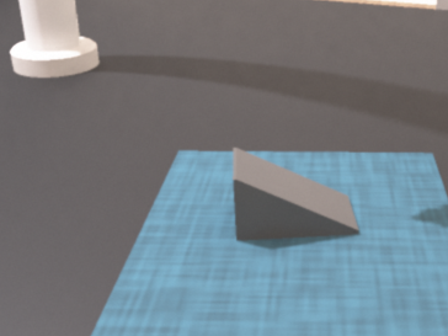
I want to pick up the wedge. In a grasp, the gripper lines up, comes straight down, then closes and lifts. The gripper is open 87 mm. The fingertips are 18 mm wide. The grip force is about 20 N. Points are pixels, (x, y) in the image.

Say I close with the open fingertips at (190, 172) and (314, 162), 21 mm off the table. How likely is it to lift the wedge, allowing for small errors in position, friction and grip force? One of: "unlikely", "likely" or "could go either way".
unlikely
